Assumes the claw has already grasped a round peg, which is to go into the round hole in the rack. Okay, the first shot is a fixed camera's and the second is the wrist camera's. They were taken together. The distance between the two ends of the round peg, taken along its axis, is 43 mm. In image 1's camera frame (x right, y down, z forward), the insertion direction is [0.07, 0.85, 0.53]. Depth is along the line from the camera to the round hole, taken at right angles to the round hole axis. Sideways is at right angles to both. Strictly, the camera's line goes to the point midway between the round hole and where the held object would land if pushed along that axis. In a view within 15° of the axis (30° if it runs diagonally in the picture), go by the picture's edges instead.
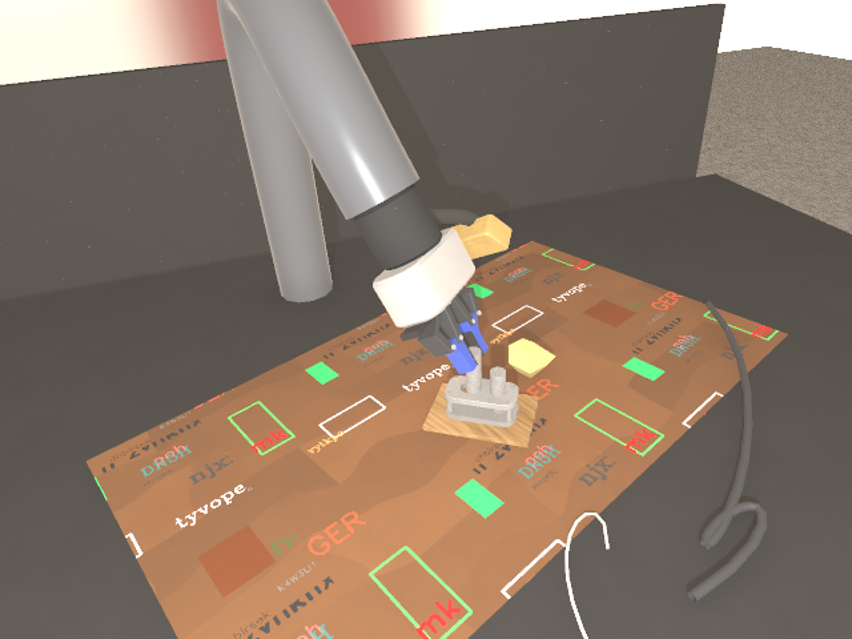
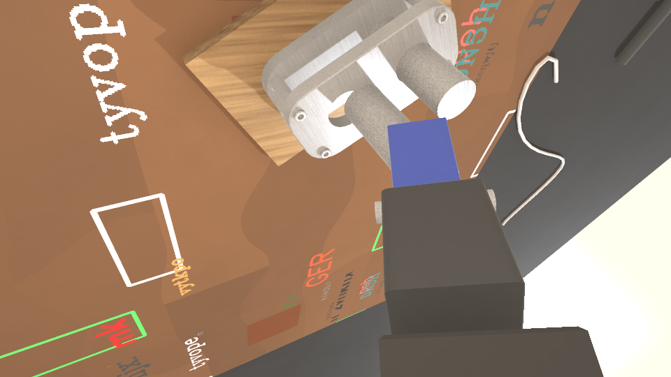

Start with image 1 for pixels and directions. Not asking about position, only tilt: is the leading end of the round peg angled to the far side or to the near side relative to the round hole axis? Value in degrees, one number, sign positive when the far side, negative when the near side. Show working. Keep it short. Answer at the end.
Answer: Leading end at (474, 388)
30 mm back along its center line: (473, 363)
If it were straight, that would be at (473, 363)
The difference has a component of 0.2 px to the near side
At about 0.67 px/mm, that's 0.2 / 0.67 = 0.3 mm
Its back end leans asin(0.3 / 30) = 1° that way, so its leading end points to the far side
=> 1

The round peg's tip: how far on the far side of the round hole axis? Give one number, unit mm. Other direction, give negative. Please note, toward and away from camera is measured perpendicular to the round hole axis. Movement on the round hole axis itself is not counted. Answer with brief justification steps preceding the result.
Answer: Image 1: leading end at (474, 388), round hole at (468, 387)
Image 2: leading end at (362, 102), round hole at (347, 109)
Let g be the gap along the axis, d the offset away from image 1's camera, and s the offset to the right in image 1
s ≈ 5.2 mm
In image 1 it looks -1.5 mm out along the axis: 0.78 g + 0.63 d = -1.5
In image 2 it looks 1.5 mm out along the axis: 0.74 g - 0.67 d - 0.08 s = 1.5
Solving: g = 0.2 mm, d = -2.6 mm
=> -2.6
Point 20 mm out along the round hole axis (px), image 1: (467, 370)
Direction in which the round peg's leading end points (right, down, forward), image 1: [0.06, 0.84, 0.54]
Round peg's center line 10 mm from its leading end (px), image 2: (377, 119)
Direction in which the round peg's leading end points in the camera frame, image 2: [-0.47, -0.69, 0.55]
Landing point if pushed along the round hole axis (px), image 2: (361, 102)
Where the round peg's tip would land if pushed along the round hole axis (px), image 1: (474, 389)
